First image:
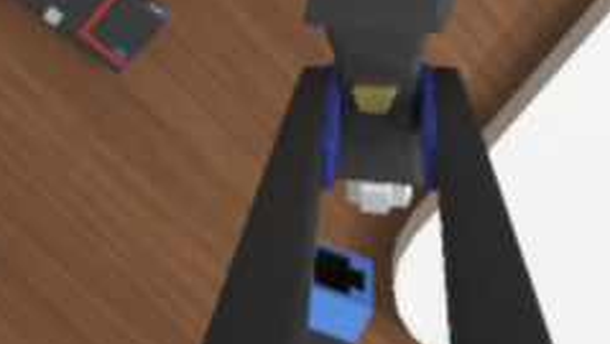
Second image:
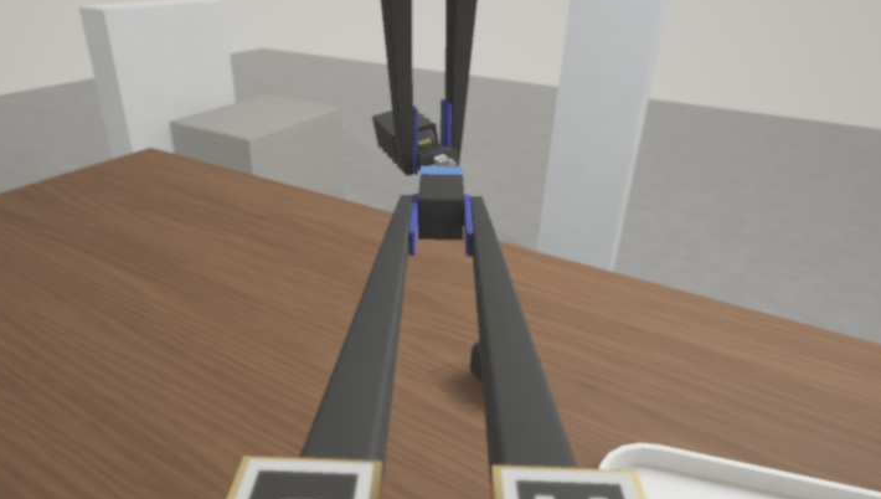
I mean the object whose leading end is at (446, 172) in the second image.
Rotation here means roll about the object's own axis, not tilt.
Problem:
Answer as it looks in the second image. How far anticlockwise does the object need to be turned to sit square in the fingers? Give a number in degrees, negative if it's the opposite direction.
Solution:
-10
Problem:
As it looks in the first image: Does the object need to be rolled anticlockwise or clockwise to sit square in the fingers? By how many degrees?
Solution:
10° anticlockwise
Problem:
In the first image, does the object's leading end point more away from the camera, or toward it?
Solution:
Away
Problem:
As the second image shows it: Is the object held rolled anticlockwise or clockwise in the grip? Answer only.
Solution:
Anticlockwise
